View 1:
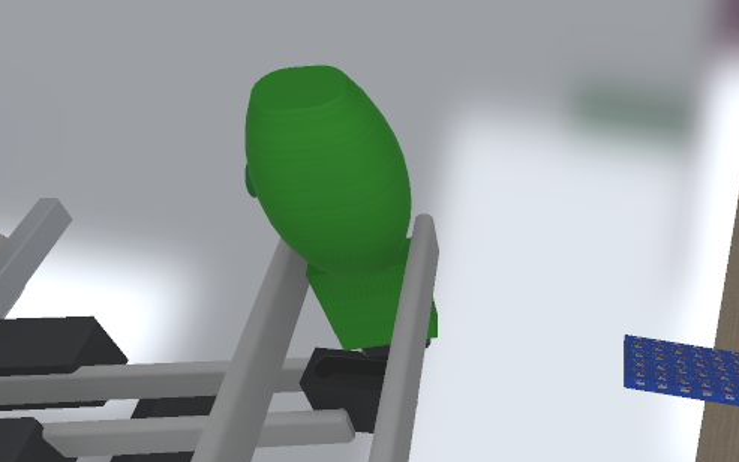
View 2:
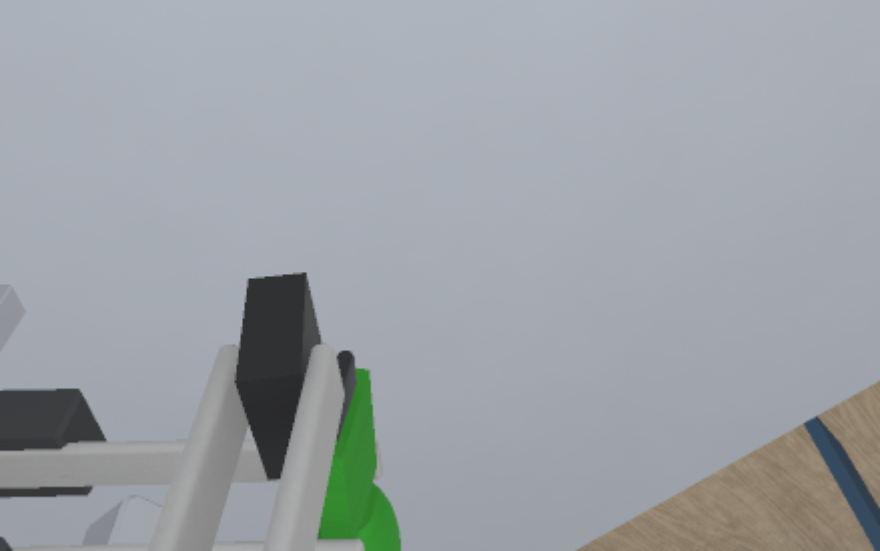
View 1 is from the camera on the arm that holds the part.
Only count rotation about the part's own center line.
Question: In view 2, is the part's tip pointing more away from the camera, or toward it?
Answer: toward

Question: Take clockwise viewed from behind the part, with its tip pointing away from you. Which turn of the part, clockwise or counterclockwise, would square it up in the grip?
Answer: clockwise

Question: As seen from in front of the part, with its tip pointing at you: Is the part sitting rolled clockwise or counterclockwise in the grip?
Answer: clockwise

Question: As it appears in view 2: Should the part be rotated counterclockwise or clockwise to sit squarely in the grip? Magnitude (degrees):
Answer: 6 degrees counterclockwise
